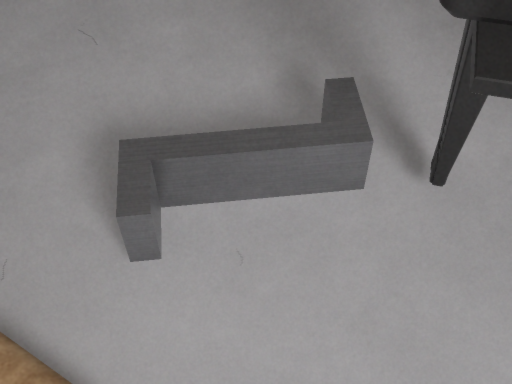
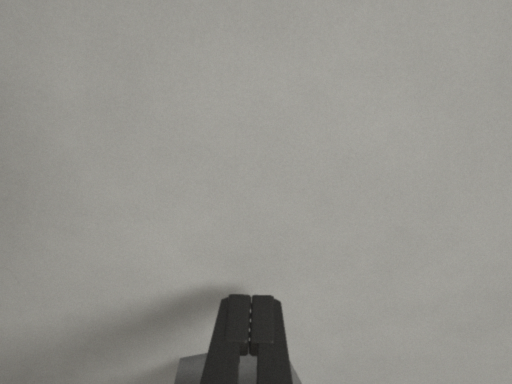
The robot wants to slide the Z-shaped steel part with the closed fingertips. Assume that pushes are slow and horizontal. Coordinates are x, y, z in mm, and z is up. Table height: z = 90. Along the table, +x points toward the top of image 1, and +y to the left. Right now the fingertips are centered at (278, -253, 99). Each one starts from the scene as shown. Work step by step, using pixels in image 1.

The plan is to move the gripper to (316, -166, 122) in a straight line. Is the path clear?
Path of the gripper's tip: (437, 173) to (258, 86)
Height above the table: 9 mm to 32 mm
After 34 mm, a finger hits the Z-shaped steel part at (369, 131).
Answer: No.

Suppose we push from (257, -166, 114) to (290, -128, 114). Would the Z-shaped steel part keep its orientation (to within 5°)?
Center of mass: (246, 165)
Path: (258, 189) to (178, 136)
Looking along the push, its line passes 11 mm left of the center of mass.
Pushing on the left turns it clockwise.
Answer: No

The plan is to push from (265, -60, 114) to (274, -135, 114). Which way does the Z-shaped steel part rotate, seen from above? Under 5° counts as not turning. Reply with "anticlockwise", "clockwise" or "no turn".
Center of mass: (246, 165)
Path: (24, 176) to (191, 161)
Looking along the push, its line passes 1 mm right of the center of mass.
That leaves almost no lever to turn it.
Answer: no turn
